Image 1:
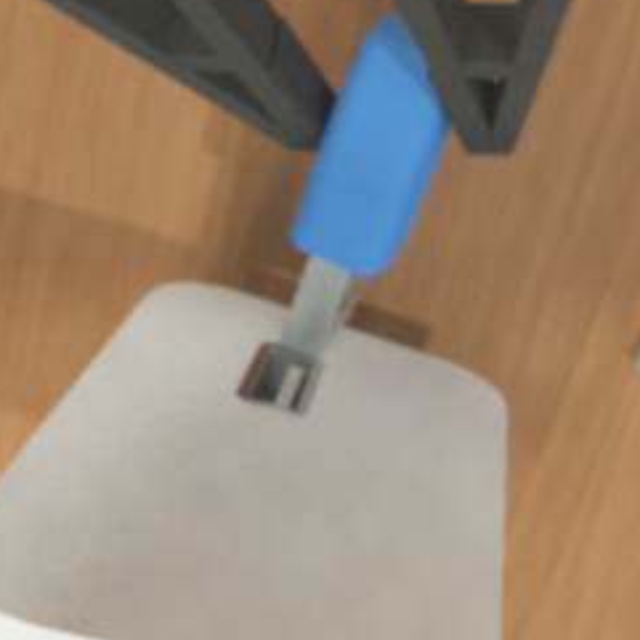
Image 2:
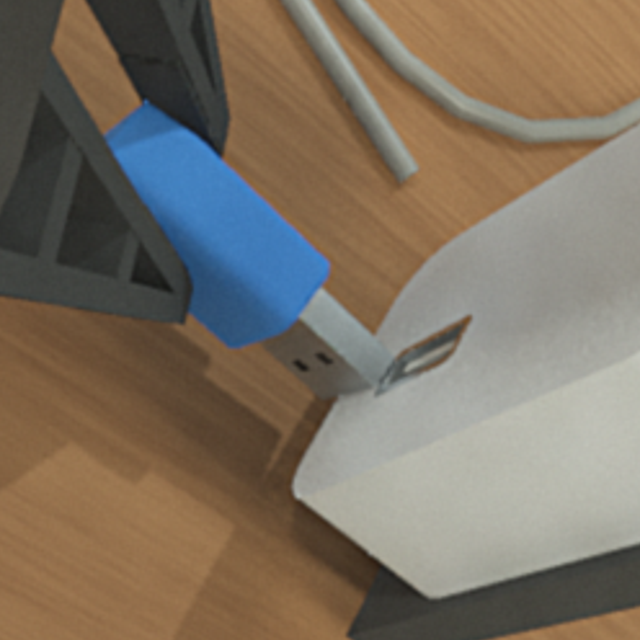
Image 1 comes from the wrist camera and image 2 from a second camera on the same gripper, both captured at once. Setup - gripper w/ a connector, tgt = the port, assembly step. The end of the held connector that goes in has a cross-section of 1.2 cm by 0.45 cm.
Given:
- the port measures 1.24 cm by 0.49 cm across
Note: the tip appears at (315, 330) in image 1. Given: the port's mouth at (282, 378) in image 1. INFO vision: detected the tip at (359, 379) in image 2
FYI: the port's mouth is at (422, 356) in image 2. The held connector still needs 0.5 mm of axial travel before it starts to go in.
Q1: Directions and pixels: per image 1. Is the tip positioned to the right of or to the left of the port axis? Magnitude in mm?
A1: right, 1.4 mm
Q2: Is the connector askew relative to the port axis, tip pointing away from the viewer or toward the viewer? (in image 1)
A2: away
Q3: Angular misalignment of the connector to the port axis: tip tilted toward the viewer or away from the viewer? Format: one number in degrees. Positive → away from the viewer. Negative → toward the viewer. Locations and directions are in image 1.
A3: 4
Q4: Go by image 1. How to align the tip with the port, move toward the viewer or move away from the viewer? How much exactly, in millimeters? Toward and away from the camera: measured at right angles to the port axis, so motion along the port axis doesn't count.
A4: toward, 12.5 mm
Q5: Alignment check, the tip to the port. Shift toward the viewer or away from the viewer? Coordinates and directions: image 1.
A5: toward
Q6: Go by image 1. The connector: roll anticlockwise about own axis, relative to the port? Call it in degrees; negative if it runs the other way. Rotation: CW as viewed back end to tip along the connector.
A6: -8
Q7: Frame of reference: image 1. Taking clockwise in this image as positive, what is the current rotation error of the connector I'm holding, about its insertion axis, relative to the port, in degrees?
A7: +8°
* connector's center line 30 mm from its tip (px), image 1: (404, 95)
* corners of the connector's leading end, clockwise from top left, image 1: (313, 303), (349, 318), (316, 359), (277, 343)
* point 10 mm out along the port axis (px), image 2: (352, 295)
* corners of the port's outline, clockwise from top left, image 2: (398, 357), (466, 321), (448, 355), (380, 390)
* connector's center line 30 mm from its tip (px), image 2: (153, 192)
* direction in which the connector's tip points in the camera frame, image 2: [0.64, 0.64, 0.42]
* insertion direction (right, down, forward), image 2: [0.69, 0.62, 0.38]
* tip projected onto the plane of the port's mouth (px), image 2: (362, 382)
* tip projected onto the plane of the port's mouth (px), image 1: (313, 334)
